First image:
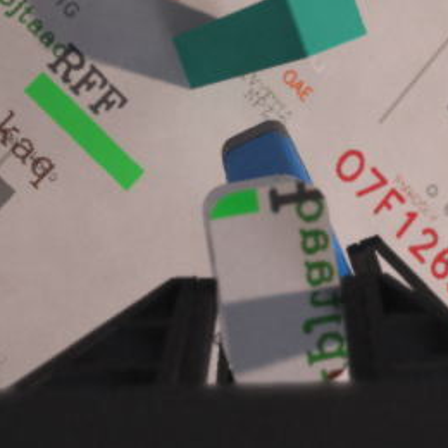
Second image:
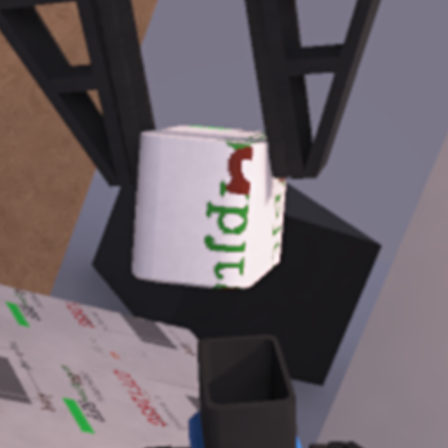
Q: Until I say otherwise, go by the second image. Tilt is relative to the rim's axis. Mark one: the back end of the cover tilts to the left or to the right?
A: right

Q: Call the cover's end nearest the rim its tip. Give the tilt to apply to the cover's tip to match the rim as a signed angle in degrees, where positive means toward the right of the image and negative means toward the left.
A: +6°

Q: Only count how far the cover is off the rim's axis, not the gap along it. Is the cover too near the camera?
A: No

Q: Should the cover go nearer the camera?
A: Yes

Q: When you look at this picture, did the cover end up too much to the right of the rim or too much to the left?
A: left

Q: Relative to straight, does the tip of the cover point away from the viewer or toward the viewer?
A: toward

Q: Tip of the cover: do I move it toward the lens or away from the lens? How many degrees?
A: Away from the lens, 9°
